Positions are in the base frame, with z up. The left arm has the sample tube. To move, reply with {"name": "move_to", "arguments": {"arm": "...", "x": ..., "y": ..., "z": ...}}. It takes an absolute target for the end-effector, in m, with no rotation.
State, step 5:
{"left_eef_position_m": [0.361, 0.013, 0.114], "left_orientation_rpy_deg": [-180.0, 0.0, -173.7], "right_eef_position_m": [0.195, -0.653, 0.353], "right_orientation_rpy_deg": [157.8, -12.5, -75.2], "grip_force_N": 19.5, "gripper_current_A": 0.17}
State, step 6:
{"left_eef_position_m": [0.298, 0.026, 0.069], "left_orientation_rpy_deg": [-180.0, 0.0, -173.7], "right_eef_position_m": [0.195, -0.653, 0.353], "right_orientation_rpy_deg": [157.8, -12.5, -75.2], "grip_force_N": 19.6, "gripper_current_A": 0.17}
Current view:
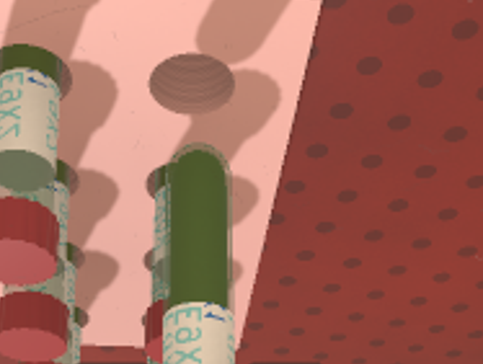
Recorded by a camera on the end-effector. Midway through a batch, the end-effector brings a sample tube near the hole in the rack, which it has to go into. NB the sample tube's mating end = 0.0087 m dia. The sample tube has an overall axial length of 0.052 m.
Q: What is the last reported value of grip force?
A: 19.6 N

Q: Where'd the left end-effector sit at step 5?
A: [0.361, 0.013, 0.114]
